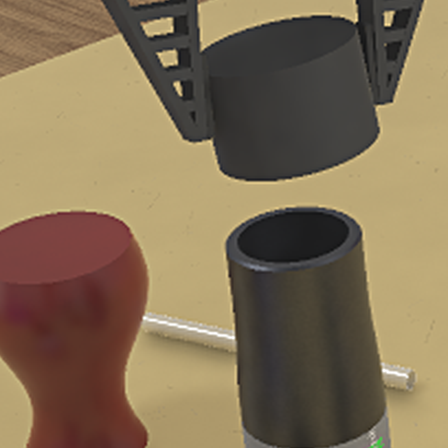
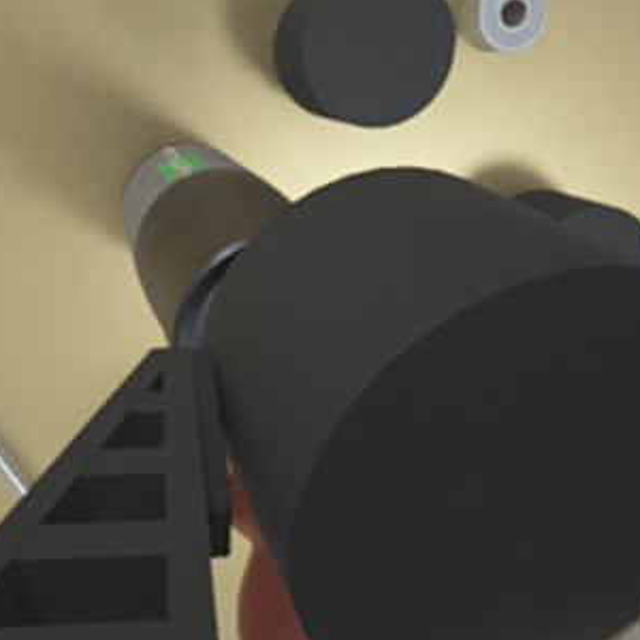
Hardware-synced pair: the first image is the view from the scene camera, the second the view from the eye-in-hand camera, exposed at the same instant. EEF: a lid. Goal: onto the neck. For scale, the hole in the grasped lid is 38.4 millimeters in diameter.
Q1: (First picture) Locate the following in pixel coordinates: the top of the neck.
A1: (293, 236)
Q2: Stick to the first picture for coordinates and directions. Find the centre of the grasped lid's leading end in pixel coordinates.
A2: (299, 147)
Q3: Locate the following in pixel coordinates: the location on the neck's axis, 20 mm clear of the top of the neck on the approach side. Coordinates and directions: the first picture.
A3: (285, 168)
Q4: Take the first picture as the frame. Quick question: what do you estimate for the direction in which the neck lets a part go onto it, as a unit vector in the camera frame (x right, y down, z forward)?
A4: [0.10, 0.94, 0.32]
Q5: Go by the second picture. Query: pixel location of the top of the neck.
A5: (284, 339)
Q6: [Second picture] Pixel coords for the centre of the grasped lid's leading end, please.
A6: (373, 339)
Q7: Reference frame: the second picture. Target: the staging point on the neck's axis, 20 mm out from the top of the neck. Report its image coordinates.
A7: (326, 395)
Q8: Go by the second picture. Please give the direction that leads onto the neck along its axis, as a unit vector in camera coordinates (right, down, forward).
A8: [-0.16, -0.24, 0.96]
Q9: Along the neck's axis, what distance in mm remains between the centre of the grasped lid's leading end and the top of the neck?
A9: 30.9 mm
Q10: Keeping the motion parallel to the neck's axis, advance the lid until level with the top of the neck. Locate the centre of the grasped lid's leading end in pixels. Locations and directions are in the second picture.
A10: (294, 265)
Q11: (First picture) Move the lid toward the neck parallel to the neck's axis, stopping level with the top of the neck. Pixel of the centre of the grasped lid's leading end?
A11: (311, 254)
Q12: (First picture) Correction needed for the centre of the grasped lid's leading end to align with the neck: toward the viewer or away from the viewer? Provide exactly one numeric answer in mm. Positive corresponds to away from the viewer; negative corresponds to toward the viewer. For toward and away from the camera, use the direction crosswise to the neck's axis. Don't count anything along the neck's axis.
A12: 11.9
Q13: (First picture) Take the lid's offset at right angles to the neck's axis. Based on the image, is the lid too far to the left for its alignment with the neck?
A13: No
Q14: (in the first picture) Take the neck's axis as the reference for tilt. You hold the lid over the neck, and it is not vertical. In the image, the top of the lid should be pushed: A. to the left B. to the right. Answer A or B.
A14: B
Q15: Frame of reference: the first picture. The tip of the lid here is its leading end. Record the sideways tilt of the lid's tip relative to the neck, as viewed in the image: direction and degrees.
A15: Right, 6°
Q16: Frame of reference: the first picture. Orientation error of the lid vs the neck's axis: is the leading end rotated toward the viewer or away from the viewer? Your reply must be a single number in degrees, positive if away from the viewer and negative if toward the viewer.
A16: -4
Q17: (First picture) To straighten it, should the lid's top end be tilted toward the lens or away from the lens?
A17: Toward the lens, 4 degrees.
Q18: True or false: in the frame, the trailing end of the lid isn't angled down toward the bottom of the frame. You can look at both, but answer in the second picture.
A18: False
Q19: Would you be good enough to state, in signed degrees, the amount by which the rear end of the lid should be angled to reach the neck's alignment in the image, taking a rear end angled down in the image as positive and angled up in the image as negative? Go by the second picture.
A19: -6°
